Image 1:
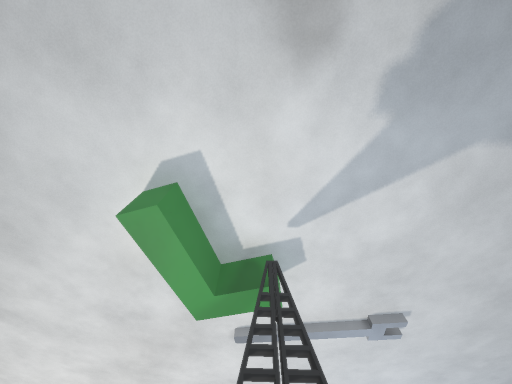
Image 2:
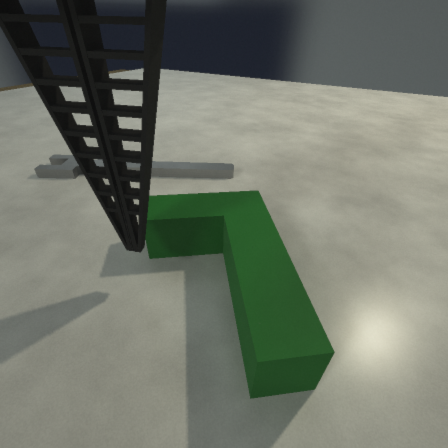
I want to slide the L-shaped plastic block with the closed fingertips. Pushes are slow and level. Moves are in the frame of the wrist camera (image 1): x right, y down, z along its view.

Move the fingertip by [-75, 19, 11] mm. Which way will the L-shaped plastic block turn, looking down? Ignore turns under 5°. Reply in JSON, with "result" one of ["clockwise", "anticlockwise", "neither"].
{"result": "neither"}

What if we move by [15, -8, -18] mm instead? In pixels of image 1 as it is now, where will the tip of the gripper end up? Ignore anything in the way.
[296, 261]

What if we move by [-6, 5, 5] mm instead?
[263, 266]

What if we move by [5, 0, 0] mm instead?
[277, 262]

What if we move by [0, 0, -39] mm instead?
[277, 289]

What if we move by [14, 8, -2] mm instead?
[290, 274]

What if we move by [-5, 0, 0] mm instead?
[264, 262]
